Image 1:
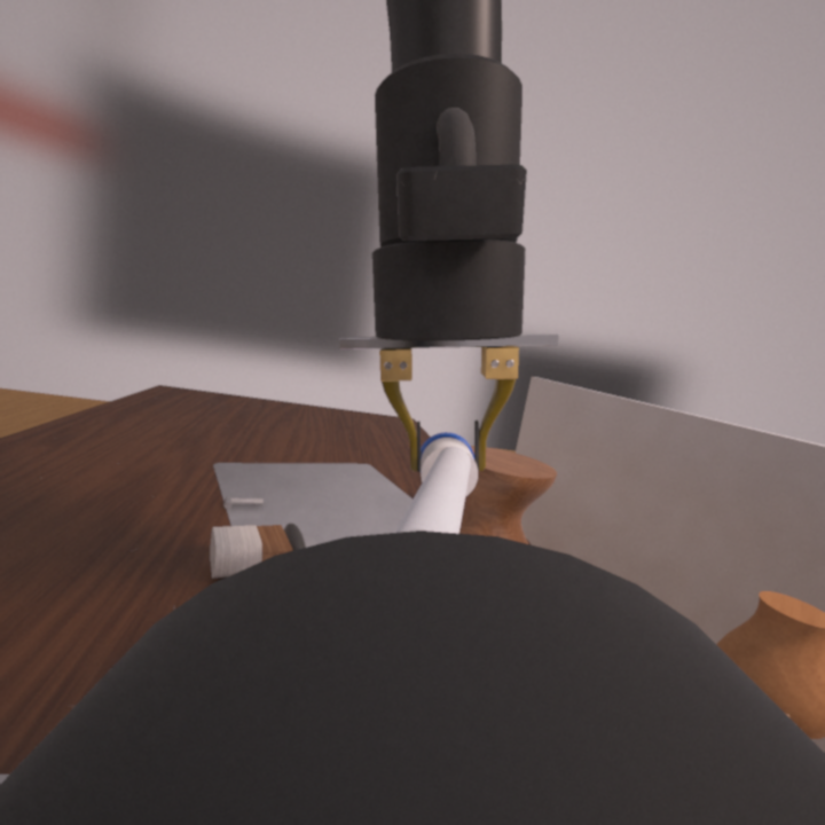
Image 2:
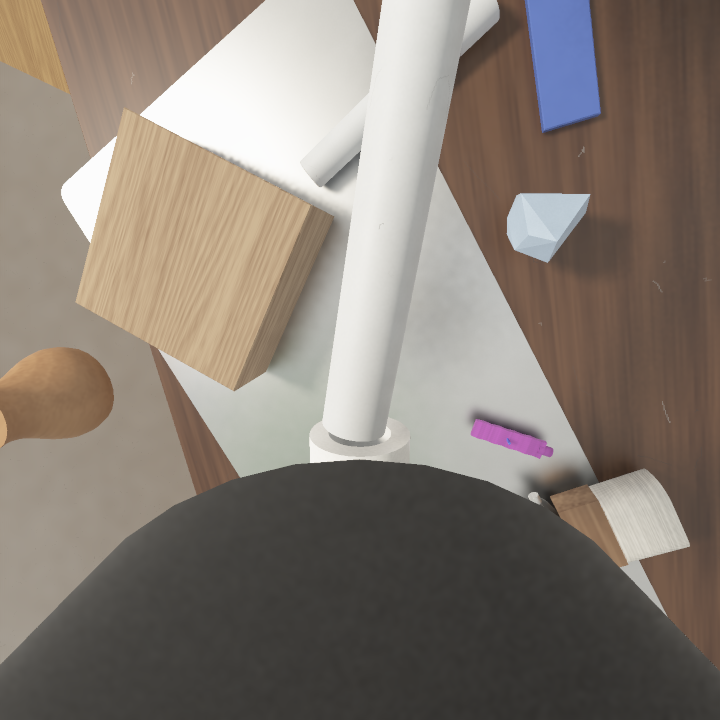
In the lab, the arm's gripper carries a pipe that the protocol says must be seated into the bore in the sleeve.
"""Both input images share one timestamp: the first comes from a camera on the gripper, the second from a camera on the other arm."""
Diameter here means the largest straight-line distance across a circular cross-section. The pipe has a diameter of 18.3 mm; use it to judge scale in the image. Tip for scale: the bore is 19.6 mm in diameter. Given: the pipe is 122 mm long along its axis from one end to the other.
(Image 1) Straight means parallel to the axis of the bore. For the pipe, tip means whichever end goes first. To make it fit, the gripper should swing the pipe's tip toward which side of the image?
Left
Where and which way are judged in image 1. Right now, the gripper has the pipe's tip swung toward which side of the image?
Right
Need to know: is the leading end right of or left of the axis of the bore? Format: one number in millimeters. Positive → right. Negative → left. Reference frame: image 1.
+4
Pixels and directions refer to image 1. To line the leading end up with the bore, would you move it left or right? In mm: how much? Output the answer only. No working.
Left, 4 mm
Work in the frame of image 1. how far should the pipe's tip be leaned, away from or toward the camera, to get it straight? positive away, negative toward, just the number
-5°
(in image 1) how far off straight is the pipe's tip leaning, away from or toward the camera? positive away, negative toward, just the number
+5°
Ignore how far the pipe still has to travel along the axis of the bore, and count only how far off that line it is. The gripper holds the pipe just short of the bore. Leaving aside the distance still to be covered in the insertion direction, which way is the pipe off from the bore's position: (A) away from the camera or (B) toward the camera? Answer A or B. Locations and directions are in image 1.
B
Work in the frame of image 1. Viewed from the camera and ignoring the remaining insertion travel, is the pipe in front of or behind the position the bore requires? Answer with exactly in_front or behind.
in_front
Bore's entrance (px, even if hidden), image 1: (449, 474)
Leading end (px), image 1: (453, 463)
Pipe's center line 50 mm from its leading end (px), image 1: (444, 488)
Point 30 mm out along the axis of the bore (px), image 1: (453, 492)
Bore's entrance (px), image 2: (359, 432)
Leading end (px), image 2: (353, 425)
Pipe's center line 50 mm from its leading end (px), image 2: (384, 246)
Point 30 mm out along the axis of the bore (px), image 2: (360, 337)
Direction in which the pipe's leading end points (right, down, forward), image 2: [-0.16, 0.94, 0.29]
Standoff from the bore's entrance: 6 mm
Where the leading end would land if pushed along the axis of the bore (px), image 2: (353, 444)
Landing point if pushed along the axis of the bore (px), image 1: (452, 460)
